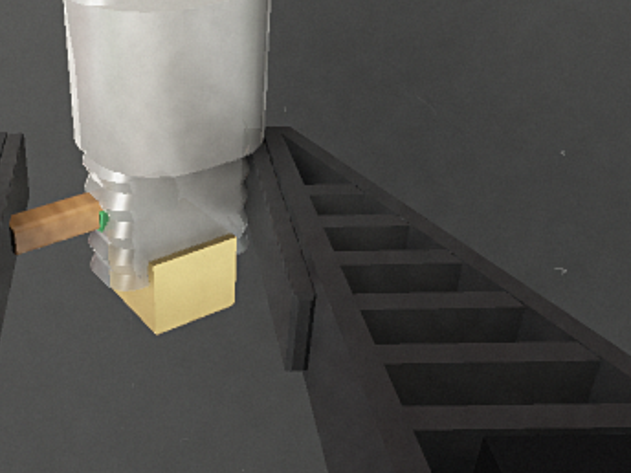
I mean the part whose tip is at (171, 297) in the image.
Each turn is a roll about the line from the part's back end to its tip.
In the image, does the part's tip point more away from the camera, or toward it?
Away
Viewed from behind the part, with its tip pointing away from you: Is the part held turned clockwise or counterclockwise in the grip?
Counterclockwise
